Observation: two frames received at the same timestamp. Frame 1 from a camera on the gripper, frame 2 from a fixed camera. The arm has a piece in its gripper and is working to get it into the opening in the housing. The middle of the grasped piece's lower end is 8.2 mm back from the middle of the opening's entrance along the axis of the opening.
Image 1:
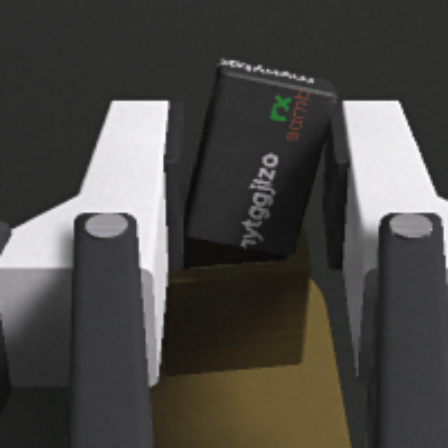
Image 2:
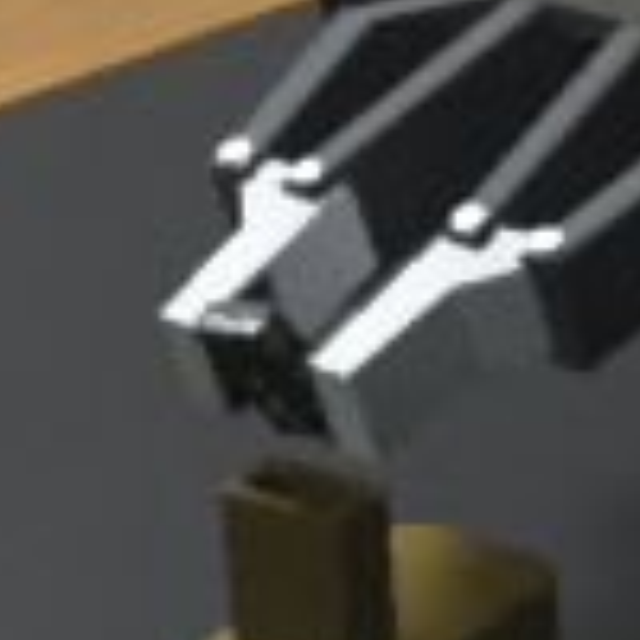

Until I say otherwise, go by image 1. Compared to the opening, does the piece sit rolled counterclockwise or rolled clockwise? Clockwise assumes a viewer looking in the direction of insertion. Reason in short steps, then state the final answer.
Across its leading end, its midline runs from [181, 228] to [292, 248]
Matched to the opening, that would run from [181, 230] to [291, 246]
So it's rolled about 6° clockwise
Answer: clockwise
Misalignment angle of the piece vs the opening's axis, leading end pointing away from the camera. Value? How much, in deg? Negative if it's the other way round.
-30
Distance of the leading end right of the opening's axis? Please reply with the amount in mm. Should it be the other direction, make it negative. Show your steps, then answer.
Leading end at [237, 238], opening at [230, 239]
Gap along the axis ≈ 8.2 mm
Pushed straight in, it lands at [237, 272]
Its miss has a component of 6.3 px right
Scale that way ≈ 6.94 px/mm
Offset = 6.3 / 6.94 = 0.9 mm
Answer: +0.9
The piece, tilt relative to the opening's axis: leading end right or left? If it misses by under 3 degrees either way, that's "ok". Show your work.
Leading end at [237, 238]
20 mm back along its center line: [271, 102]
If it were straight, that would be at [236, 144]
The difference has a component of 36.0 px right
At about 7.83 px/mm, that's 36.0 / 7.83 = 4.6 mm
Its top leans asin(4.6 / 20) = 13° that way, so its leading end points left
Answer: left
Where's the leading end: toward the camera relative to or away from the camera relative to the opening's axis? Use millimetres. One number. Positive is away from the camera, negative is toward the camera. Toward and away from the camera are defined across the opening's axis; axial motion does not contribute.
-5.8
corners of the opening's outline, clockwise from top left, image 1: [170, 222], [285, 213], [291, 255], [174, 266]
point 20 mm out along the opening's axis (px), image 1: [229, 150]
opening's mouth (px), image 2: [303, 486]
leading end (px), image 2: [321, 421]
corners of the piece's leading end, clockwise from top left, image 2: [299, 402], [367, 407], [345, 440], [276, 435]
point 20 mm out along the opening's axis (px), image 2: [294, 364]
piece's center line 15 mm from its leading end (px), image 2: [265, 355]
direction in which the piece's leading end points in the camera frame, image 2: [0.51, 0.67, 0.54]
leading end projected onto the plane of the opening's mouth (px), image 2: [325, 470]
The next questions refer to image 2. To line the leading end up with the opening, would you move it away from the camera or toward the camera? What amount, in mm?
4.7 mm toward
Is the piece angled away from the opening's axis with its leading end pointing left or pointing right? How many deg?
30 degrees right
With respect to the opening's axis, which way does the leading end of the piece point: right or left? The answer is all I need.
right
